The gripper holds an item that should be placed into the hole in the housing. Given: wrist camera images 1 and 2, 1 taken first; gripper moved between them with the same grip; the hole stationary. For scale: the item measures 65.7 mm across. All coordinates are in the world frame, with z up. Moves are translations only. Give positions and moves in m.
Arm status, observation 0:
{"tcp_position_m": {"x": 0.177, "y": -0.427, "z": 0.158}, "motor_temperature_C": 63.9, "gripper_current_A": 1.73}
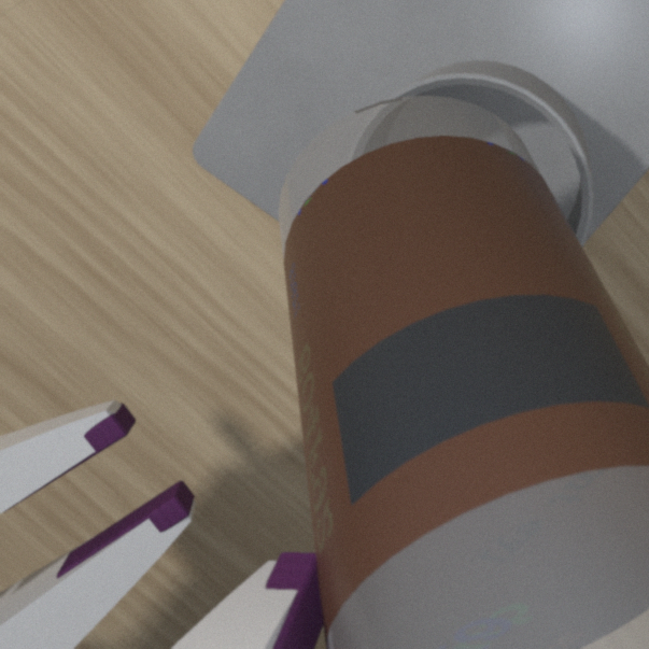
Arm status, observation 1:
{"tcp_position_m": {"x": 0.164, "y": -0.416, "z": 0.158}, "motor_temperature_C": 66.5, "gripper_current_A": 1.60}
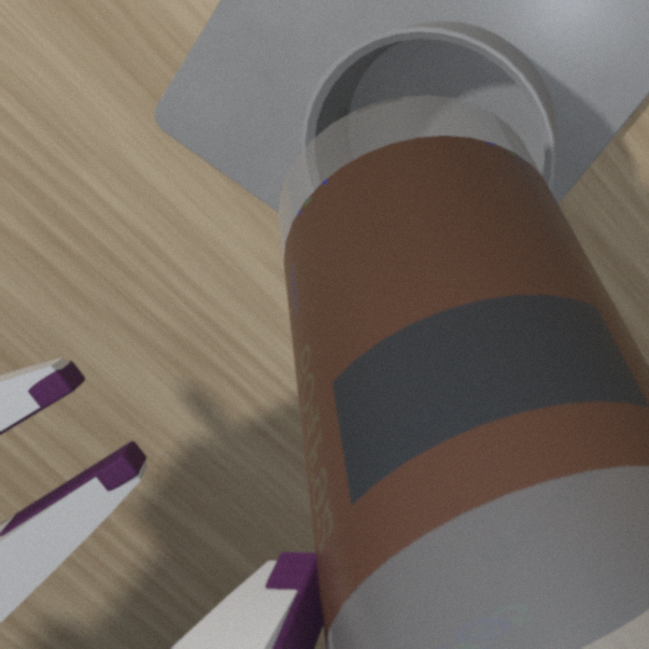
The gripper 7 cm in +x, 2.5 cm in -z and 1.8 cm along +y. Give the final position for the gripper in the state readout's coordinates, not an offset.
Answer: {"x": 0.234, "y": -0.398, "z": 0.133}
